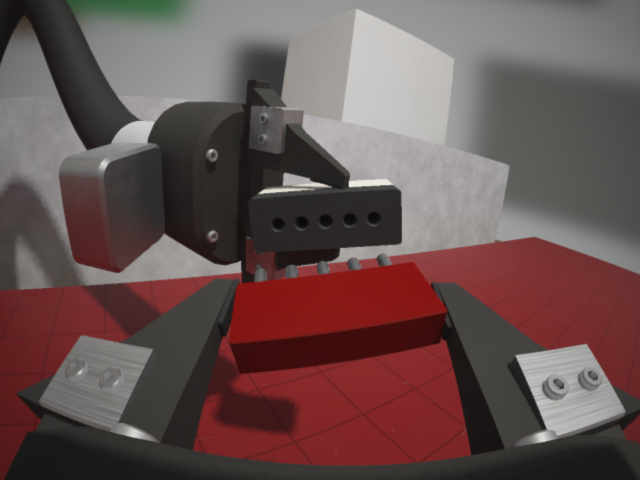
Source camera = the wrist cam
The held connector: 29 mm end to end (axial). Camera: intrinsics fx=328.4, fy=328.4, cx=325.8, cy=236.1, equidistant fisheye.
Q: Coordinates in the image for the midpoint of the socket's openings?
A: [325, 221]
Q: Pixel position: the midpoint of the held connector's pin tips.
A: [322, 266]
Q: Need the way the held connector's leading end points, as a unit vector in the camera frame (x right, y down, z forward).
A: [-0.14, -0.44, 0.89]
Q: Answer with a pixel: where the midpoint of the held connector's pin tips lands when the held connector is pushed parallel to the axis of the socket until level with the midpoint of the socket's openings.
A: [326, 236]
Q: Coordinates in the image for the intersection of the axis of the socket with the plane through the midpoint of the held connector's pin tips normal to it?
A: [321, 247]
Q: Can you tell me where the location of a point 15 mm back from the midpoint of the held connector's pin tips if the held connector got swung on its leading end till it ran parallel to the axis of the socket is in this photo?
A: [319, 292]
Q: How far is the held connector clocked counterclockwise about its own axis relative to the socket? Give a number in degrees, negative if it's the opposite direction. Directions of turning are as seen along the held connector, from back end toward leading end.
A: 0
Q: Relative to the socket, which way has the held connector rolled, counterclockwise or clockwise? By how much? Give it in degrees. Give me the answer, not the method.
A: 0°
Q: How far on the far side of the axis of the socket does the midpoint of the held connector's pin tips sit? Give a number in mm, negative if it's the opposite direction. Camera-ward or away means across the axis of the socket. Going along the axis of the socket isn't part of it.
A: 5.1
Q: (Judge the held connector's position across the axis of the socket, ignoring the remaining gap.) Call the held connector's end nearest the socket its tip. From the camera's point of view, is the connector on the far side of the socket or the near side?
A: The far side
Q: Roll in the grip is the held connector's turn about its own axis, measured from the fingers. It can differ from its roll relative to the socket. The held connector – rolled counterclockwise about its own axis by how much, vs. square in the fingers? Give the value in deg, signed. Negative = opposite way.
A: 3
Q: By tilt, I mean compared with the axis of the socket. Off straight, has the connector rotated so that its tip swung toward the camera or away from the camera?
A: Toward the camera
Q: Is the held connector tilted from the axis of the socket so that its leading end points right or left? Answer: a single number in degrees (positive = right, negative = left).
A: -11
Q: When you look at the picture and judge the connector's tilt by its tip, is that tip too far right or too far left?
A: The tip is too far left.
